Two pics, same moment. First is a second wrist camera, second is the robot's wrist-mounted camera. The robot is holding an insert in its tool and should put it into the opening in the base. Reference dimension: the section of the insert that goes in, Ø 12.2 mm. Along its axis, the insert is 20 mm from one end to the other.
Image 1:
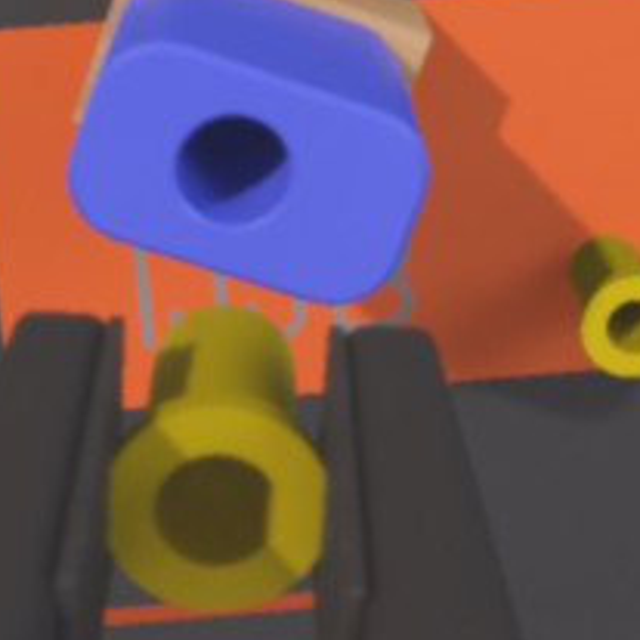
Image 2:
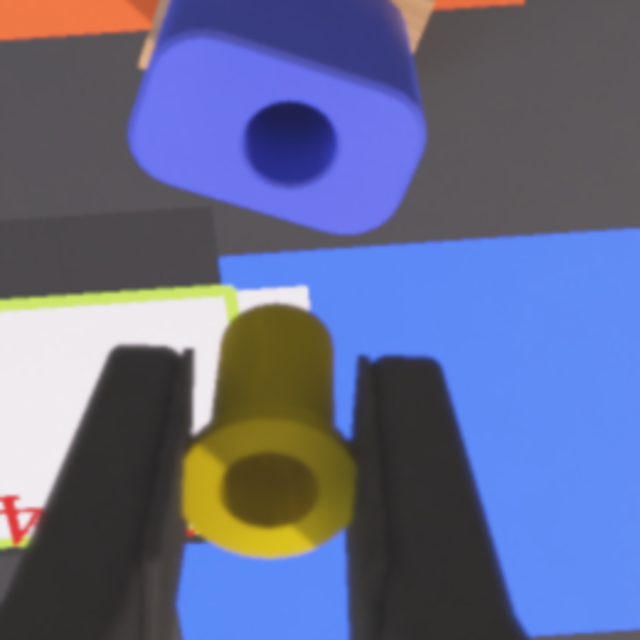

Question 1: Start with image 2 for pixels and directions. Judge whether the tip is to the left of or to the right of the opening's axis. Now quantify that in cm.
0.0 cm
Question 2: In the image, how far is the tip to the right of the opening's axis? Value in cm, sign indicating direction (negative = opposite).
0.0
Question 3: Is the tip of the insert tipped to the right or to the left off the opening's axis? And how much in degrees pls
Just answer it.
0 degrees
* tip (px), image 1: (224,370)
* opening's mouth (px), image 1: (233,172)
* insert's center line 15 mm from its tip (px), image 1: (218,472)
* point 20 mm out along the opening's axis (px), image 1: (229,245)
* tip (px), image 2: (276,349)
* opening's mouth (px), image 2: (289,144)
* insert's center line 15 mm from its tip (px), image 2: (271,453)
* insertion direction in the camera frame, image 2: [-0.02, -0.40, 0.92]
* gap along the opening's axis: 4.5 cm
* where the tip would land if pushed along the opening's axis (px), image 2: (288,144)
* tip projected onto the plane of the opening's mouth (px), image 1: (235,172)
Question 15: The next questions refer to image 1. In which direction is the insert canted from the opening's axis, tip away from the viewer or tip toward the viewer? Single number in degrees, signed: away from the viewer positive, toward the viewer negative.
0
